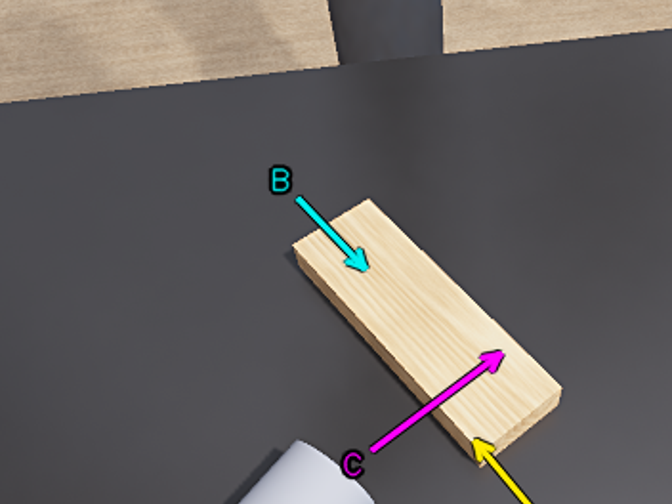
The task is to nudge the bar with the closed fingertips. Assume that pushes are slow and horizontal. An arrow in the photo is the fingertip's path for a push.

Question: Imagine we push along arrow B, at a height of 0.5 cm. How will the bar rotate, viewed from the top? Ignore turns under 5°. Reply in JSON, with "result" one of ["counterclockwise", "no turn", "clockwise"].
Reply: {"result": "no turn"}
